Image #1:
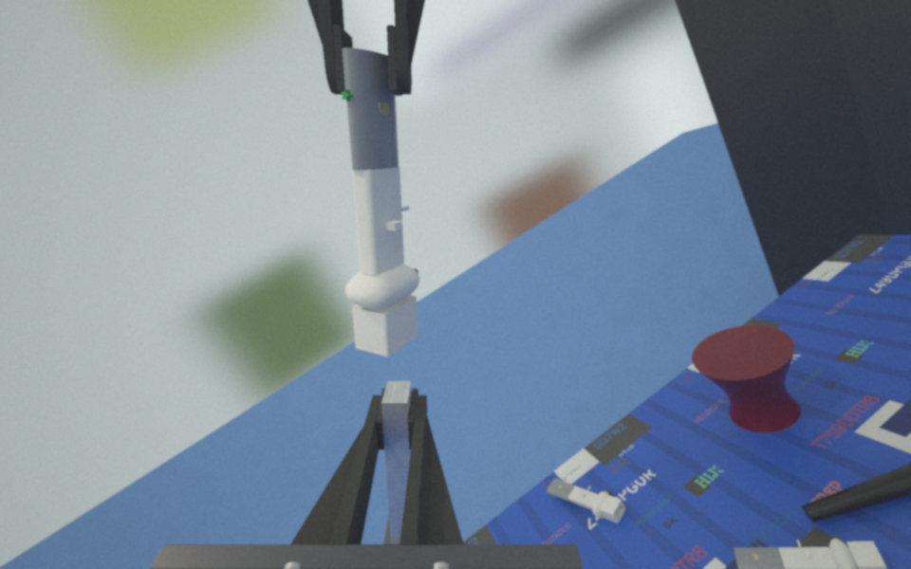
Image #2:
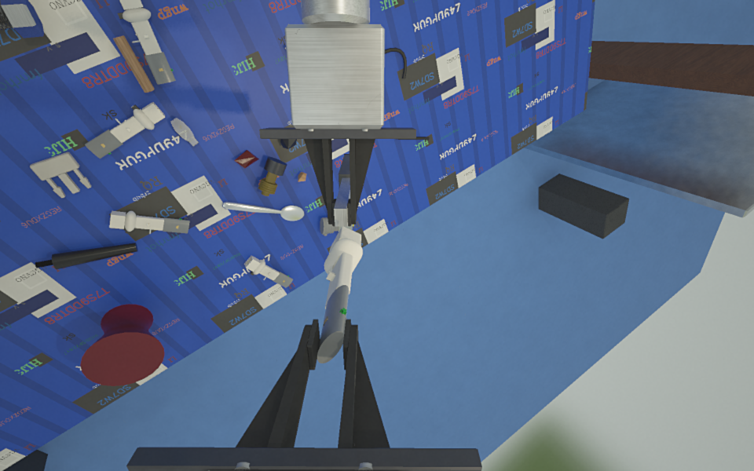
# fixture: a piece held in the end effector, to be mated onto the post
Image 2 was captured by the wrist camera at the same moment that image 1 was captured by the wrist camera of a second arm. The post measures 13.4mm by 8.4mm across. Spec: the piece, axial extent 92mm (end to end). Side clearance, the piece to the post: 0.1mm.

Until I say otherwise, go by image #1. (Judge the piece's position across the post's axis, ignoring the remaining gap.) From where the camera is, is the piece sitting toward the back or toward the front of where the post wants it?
back

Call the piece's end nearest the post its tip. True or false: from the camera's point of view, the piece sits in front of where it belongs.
False

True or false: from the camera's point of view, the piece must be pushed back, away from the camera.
False

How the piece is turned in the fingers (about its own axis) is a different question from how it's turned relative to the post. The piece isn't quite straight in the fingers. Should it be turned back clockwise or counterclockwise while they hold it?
It should be turned back counterclockwise, 28 degrees.

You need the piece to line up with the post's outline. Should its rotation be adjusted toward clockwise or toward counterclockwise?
It should be adjusted toward counterclockwise.

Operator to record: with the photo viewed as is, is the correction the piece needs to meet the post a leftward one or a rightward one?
Rightward

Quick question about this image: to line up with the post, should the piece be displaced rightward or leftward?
It should be displaced rightward.

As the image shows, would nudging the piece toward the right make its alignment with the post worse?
No
